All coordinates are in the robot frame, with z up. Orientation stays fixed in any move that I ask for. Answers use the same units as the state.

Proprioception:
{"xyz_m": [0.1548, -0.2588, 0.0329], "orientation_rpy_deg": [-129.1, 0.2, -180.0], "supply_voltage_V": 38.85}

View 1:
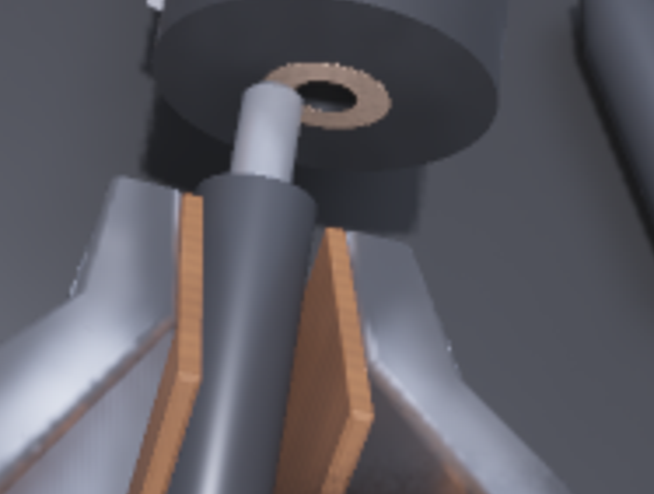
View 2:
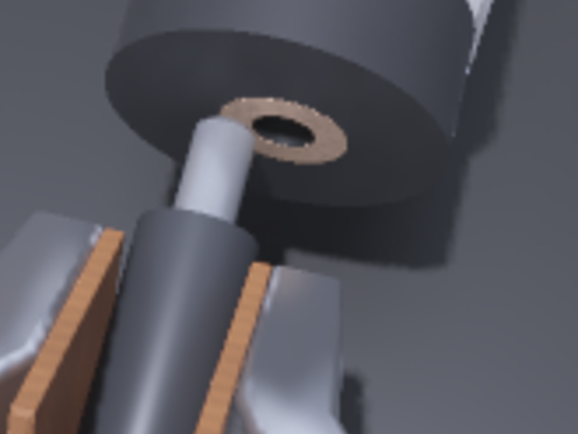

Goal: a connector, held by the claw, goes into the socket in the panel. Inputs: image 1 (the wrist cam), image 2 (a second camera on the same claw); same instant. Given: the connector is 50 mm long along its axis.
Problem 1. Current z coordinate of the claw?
0.0329 m
